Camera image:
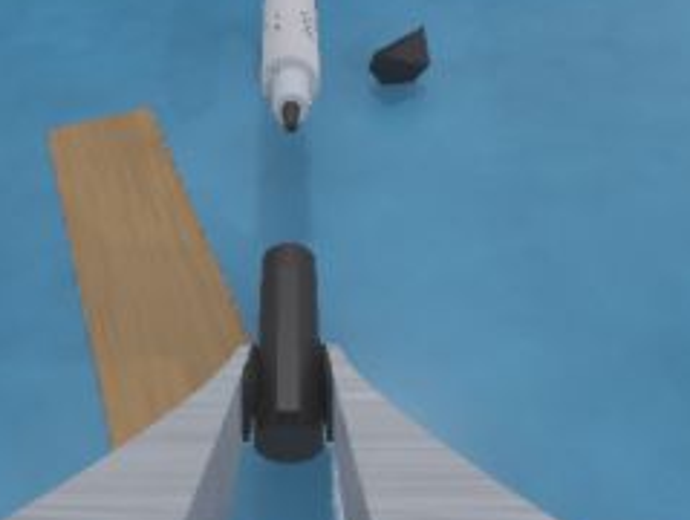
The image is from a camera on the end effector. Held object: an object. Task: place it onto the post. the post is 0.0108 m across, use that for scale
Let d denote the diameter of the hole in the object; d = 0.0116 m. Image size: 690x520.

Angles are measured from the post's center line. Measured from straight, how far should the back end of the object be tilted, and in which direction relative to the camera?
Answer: 2.6°, away from the camera
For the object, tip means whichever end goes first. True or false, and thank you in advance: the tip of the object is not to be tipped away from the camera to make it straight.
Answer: True
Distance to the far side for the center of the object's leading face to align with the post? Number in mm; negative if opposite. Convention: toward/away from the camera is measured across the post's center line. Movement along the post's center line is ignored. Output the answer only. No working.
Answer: -24
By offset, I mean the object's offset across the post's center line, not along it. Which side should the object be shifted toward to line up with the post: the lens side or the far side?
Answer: the lens side
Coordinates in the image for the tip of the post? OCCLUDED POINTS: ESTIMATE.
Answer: [291, 127]
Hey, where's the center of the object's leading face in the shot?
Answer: [288, 263]
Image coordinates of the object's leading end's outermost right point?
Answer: [316, 263]
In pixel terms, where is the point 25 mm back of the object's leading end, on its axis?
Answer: [288, 330]
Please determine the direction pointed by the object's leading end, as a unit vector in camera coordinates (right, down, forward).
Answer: [0.02, -0.72, 0.69]
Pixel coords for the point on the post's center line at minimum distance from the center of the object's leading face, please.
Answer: [291, 189]
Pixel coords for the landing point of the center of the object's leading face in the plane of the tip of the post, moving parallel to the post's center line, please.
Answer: [288, 201]
